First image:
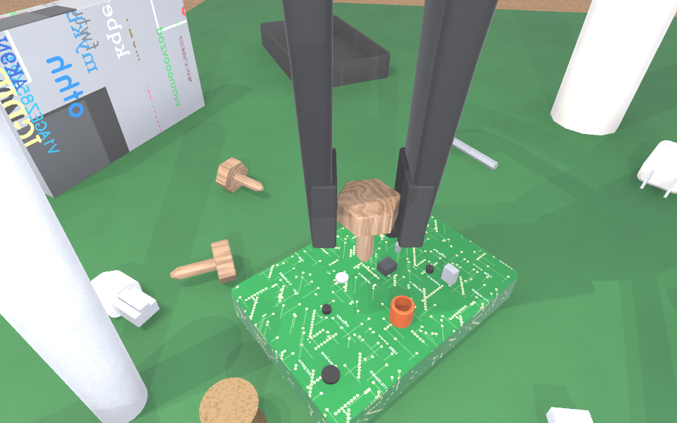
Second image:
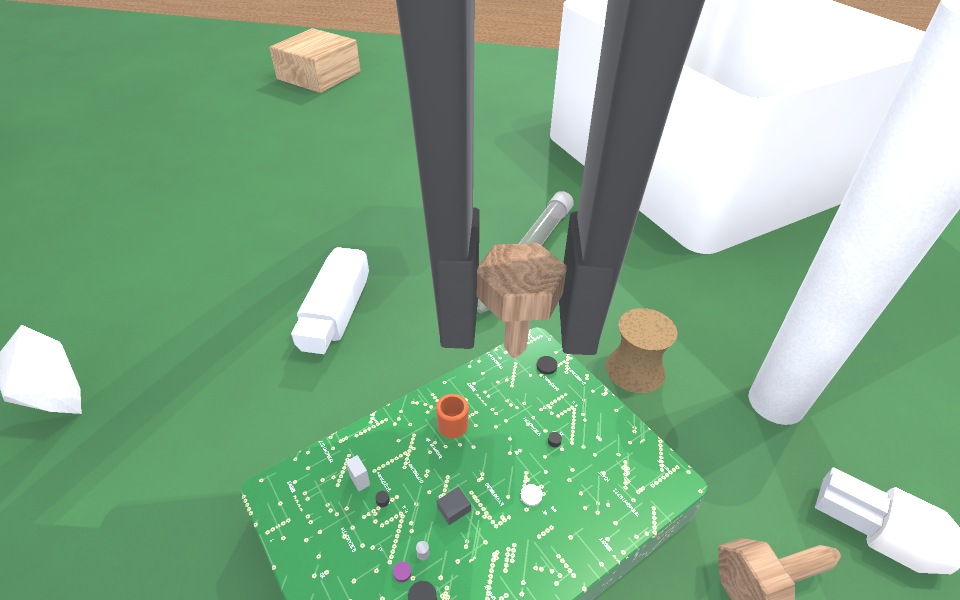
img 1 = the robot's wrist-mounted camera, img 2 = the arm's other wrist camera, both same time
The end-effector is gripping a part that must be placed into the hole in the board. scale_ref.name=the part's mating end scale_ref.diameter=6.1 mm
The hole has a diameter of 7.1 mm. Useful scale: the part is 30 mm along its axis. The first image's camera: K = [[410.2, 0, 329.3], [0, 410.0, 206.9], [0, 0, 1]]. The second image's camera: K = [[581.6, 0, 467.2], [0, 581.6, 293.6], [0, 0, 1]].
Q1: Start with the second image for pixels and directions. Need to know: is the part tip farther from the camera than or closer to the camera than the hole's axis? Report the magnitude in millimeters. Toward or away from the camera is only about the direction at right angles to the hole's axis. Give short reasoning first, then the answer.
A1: The second image: tip at (514, 354), hole at (452, 406)
The first image: tip at (363, 259), hole at (403, 304)
Let g be the gap along the axis, d the offset away from the second image's camera, and s the offset to the right in the second image
s ≈ 17.0 mm
In the second image it looks 12.6 mm out along the axis: 0.58 g + 0.81 d - 0.07 s = 12.6
In the first image it looks 12.3 mm out along the axis: 0.61 g - 0.75 d - 0.25 s = 12.3
Solving: g = 25.6 mm, d = -1.3 mm
Answer: 1.3 mm closer
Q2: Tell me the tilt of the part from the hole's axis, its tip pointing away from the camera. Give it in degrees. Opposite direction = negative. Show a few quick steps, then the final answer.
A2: Tip at (514, 354)
20 mm back along its center line: (519, 298)
If it were straight, that would be at (519, 299)
The difference has a component of 1.3 px farther from the camera
At about 2.93 px/mm, that's 1.3 / 2.93 = 0.4 mm
Its rear end leans asin(0.4 / 20) = 1° that way, so its tip points closer to the camera
Answer: -1
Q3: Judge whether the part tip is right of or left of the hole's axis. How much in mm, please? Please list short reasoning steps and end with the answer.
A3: Tip at (514, 354), hole at (452, 406)
Gap along the axis ≈ 25.5 mm
Pushed straight in, it lands at (510, 411)
Its miss has a component of 58.1 px right
Scale that way ≈ 3.41 px/mm
Offset = 58.1 / 3.41 = 17.0 mm
Answer: 17.0 mm right
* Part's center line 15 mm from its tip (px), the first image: (366, 229)
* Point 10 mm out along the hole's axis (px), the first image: (406, 288)
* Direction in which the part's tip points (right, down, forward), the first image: [0.00, 0.75, 0.66]
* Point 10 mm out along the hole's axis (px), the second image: (451, 385)
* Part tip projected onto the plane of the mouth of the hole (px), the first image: (360, 303)
